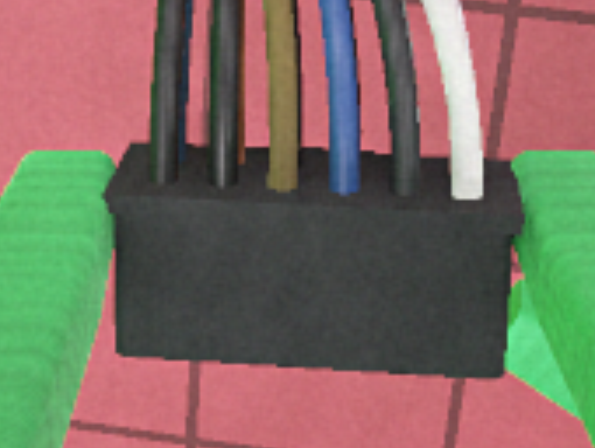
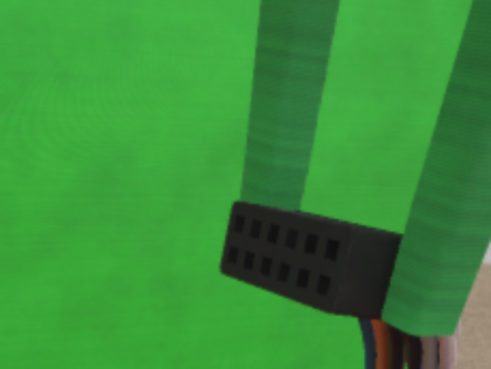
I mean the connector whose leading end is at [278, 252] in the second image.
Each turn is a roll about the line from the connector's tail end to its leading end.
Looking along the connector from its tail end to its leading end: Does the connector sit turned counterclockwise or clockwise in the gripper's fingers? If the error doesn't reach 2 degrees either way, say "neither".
clockwise

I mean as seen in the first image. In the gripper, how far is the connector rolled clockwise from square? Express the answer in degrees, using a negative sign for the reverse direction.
5.8

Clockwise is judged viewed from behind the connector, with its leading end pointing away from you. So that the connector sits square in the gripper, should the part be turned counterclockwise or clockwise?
counterclockwise

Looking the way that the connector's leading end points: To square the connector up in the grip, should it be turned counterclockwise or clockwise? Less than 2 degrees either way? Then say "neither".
counterclockwise
